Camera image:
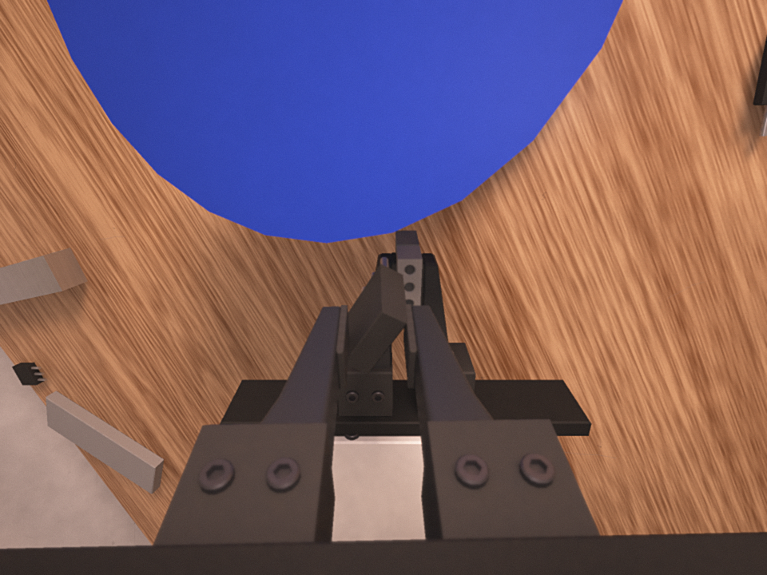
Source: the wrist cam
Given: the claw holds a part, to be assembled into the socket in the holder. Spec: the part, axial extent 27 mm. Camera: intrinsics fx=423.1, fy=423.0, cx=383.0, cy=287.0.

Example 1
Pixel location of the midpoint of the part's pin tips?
(374, 275)

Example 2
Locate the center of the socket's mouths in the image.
(409, 287)

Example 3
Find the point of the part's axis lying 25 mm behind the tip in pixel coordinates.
(374, 337)

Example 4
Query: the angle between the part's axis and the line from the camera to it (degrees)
31°

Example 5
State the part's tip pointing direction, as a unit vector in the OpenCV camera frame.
[-0.02, -0.54, 0.84]

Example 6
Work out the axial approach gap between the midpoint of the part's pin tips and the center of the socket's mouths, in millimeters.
1.6 mm

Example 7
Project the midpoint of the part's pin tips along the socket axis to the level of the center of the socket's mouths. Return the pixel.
(374, 272)

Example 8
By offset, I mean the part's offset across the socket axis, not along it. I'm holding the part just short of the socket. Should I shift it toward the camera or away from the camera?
I should shift it away from the camera.

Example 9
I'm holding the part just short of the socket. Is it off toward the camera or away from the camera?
It's off toward the camera.

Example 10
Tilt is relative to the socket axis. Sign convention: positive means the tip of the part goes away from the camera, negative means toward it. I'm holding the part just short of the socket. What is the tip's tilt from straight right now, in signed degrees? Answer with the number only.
-6

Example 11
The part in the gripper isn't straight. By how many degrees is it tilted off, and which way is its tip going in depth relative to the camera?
6°, tip toward the camera

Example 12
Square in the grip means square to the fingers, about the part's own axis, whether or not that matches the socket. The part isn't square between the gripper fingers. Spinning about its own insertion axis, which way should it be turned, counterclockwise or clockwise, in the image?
counterclockwise

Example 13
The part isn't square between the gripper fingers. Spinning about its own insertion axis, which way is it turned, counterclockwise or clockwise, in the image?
clockwise

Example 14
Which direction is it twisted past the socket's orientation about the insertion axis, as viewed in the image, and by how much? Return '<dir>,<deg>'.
clockwise,30
